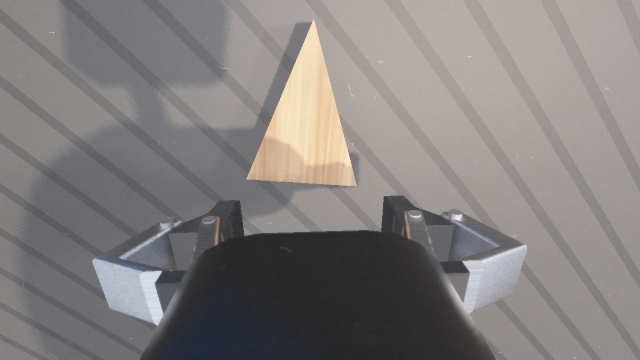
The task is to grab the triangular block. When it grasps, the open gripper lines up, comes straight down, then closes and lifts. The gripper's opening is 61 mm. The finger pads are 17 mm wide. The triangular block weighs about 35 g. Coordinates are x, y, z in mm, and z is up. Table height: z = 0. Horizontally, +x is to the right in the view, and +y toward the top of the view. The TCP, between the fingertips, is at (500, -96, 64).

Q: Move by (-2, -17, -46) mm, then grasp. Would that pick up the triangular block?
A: No.

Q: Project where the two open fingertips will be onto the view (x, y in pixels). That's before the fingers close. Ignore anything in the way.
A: (256, 203) and (360, 200)

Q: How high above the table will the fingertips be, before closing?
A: 18 mm

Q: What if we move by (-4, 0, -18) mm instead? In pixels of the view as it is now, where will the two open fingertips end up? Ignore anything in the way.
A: (240, 199) and (365, 195)

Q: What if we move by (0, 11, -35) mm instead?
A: (253, 164) and (369, 161)

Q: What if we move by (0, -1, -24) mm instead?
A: (251, 194) and (372, 191)

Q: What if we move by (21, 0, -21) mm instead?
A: (293, 195) and (415, 192)

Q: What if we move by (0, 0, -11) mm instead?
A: (247, 205) and (377, 201)

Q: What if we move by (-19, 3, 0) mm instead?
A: (198, 212) and (340, 208)

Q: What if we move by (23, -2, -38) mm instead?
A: (298, 184) and (408, 182)

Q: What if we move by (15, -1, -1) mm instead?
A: (277, 216) and (415, 212)
